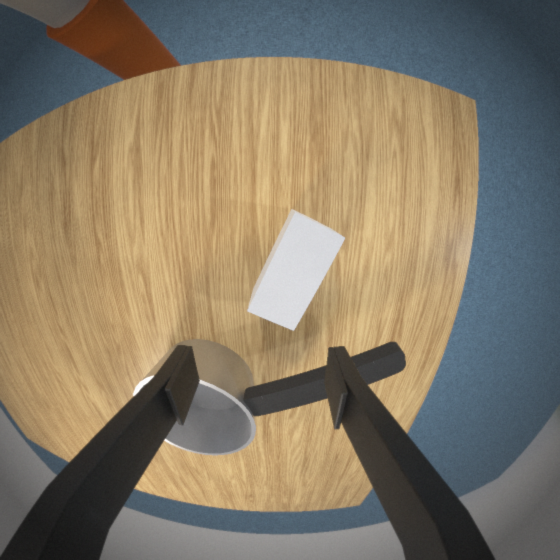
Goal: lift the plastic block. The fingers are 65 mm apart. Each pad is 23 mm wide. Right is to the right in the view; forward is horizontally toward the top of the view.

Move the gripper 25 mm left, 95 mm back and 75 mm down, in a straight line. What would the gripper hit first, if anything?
The pan

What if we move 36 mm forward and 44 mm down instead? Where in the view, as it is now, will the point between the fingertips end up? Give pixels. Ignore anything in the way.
(263, 269)

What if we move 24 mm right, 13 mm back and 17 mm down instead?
(304, 364)
